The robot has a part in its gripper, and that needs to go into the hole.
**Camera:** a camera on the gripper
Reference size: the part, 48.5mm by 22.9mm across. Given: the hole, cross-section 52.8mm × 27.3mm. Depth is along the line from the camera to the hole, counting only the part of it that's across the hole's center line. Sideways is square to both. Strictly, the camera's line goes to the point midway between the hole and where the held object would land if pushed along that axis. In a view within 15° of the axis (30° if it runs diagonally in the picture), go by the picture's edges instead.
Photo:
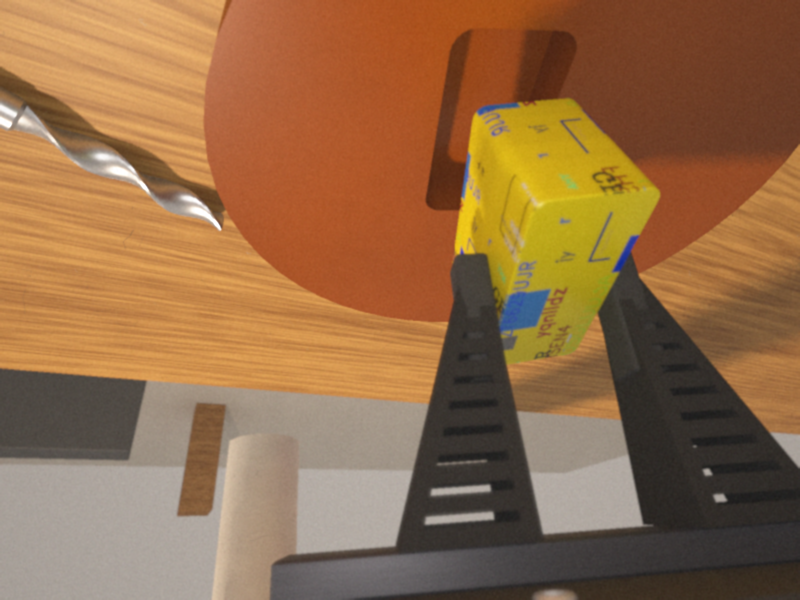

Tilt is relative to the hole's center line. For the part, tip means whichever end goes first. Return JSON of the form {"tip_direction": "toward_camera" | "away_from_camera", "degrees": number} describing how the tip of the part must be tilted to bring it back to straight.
{"tip_direction": "toward_camera", "degrees": 6}
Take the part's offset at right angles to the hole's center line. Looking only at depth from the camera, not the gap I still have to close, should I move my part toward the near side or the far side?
Toward the near side.
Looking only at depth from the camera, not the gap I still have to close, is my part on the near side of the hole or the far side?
It's on the far side.
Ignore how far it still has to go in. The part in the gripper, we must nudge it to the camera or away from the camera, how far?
To the camera, 6 mm.
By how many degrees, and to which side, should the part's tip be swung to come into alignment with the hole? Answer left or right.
10 degrees, right
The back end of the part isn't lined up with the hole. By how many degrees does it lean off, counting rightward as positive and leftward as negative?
+10°
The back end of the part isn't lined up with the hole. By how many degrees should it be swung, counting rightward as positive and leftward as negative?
-10°
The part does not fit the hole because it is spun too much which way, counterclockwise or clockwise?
counterclockwise
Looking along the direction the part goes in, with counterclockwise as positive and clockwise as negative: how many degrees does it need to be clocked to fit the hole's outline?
-2°
